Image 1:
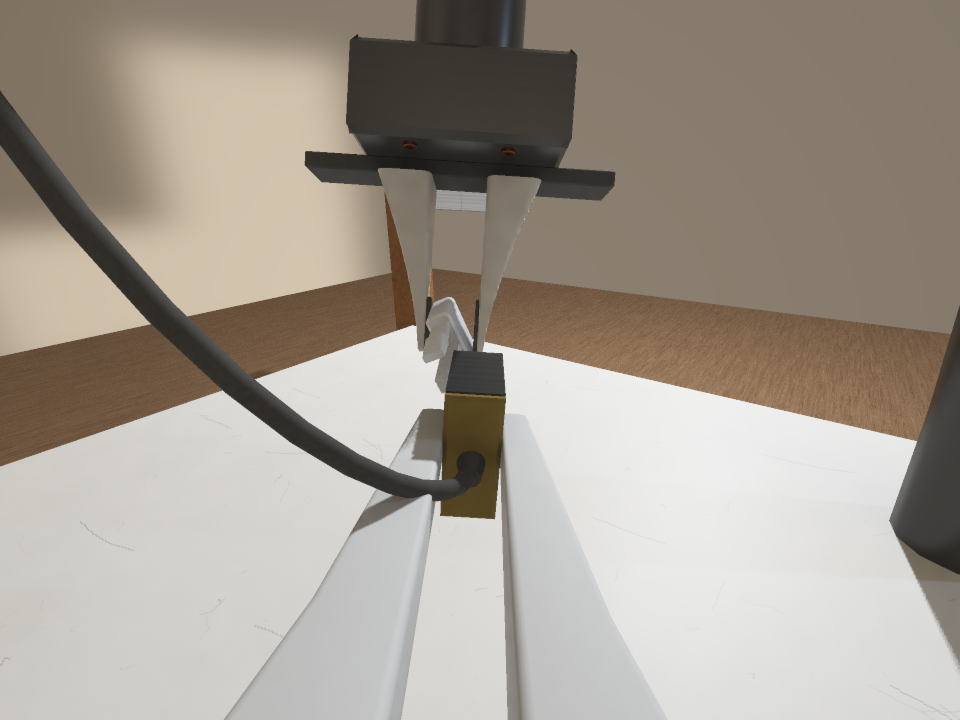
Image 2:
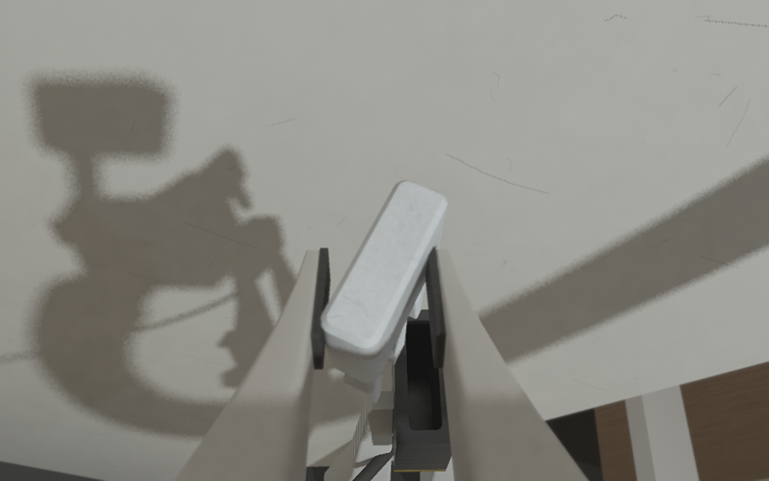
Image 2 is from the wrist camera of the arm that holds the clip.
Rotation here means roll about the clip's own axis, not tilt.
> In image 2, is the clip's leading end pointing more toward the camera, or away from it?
Away
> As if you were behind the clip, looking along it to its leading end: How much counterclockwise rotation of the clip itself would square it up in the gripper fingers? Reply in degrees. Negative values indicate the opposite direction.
+26
